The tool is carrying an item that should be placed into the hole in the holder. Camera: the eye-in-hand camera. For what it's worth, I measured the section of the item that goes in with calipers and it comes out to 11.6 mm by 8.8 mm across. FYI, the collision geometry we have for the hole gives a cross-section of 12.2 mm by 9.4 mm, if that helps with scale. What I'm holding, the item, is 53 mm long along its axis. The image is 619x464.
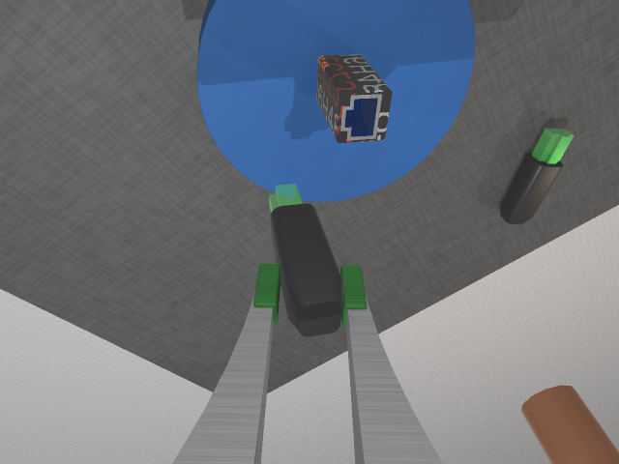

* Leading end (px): [285, 198]
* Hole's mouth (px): [363, 117]
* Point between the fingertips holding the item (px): [310, 274]
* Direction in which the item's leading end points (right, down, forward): [-0.20, -0.60, 0.77]
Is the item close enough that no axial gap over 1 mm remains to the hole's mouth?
Yes
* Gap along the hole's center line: 0.4 mm
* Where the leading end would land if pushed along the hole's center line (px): [285, 198]
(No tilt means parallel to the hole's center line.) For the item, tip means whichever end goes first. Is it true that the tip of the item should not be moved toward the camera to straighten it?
No
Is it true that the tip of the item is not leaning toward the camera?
Yes
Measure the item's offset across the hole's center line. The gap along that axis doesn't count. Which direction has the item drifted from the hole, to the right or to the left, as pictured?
It has drifted to the left.
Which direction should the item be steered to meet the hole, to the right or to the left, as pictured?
It should be steered to the right.
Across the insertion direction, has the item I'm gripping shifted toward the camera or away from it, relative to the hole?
It has shifted away from the camera.
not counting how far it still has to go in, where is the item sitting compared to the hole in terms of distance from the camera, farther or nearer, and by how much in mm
farther, 16.6 mm
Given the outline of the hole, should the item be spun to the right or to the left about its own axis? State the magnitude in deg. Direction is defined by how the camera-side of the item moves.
0°
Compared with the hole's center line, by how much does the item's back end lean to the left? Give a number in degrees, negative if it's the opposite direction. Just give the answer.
-2
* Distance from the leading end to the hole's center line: 36.5 mm
